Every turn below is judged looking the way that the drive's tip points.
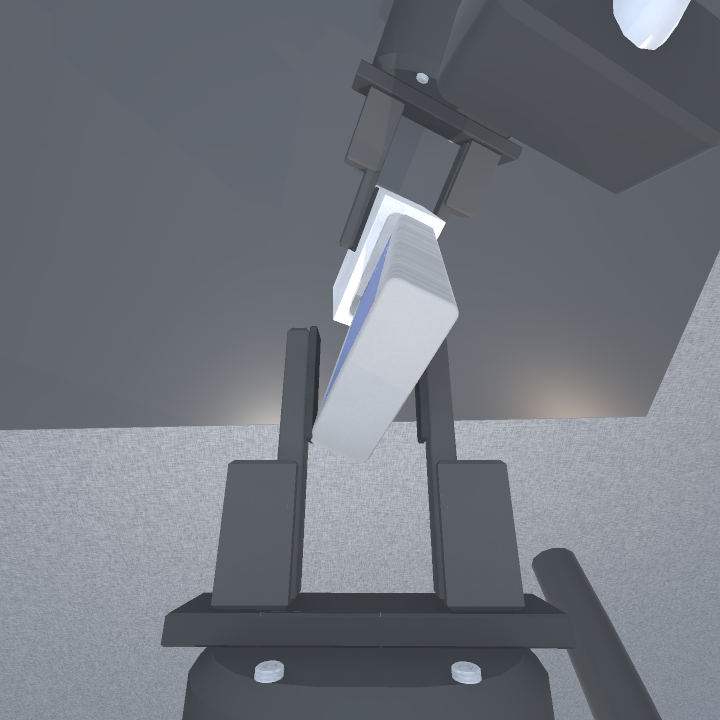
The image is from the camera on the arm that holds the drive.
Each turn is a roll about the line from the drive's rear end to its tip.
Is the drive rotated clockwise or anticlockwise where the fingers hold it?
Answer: Clockwise

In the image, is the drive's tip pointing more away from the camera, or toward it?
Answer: Away

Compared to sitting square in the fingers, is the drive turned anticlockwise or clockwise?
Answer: Clockwise
